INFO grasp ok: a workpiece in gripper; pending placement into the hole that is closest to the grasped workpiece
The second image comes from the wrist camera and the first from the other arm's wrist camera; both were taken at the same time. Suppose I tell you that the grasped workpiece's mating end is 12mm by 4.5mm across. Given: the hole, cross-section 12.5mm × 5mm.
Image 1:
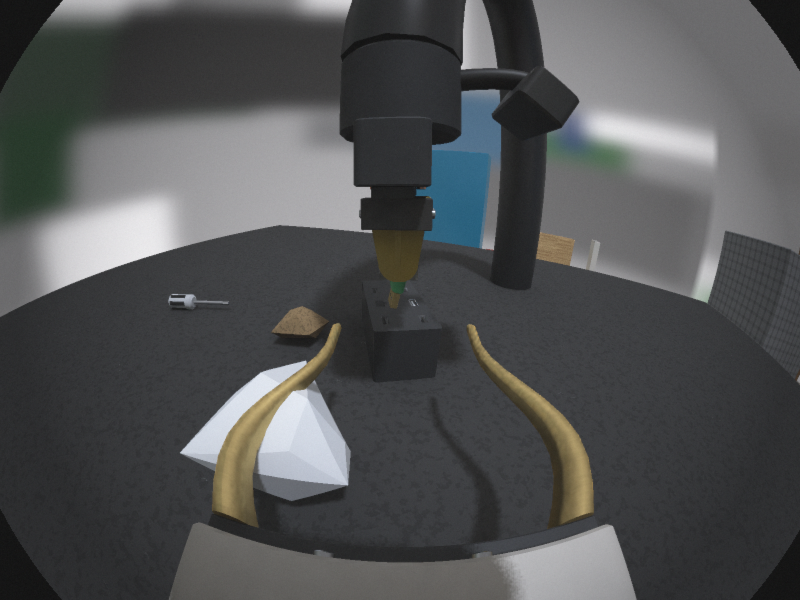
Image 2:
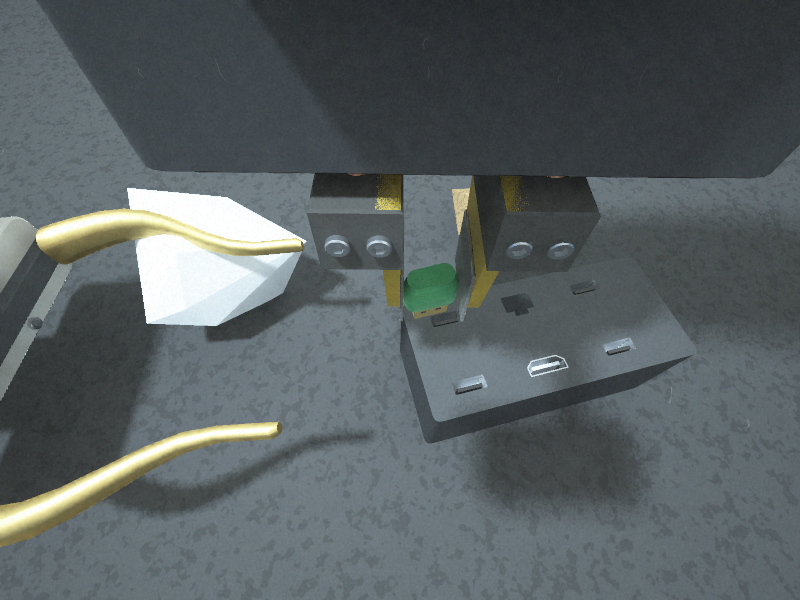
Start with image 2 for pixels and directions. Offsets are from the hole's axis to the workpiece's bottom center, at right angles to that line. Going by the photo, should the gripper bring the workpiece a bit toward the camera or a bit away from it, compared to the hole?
A bit away from the camera, 6.8 mm.
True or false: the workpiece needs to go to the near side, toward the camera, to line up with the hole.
False
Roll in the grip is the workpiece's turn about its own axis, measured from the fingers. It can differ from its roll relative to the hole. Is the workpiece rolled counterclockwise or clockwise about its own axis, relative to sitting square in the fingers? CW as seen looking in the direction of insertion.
Counterclockwise
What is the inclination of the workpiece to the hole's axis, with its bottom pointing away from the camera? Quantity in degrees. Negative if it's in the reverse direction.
+11
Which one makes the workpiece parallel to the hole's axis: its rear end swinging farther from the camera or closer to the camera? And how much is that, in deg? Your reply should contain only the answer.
11° farther
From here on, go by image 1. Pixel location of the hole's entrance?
[385, 320]
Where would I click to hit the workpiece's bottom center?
[392, 304]
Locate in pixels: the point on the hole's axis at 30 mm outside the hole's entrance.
[386, 280]
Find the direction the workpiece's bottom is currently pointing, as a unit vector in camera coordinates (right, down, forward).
[-0.24, 0.87, 0.43]
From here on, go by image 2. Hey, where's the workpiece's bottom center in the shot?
[428, 309]
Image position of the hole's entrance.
[446, 318]
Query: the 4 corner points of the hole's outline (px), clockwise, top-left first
[429, 316], [458, 310], [462, 320], [433, 327]
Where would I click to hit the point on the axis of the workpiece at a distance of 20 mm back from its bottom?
[430, 289]
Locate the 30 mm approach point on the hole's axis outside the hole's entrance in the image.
[456, 277]
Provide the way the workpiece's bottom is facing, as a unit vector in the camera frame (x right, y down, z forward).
[0.05, 0.34, 0.94]
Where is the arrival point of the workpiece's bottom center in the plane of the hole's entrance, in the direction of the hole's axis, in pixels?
[425, 329]
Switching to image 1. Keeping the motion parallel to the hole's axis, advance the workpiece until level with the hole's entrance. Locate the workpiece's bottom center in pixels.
[391, 326]
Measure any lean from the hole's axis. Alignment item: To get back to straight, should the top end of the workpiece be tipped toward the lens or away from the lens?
The top end should be tipped 4° away from the lens.
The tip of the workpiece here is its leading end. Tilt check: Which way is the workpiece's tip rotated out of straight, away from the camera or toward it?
The tip is rotated 4° away from the camera.
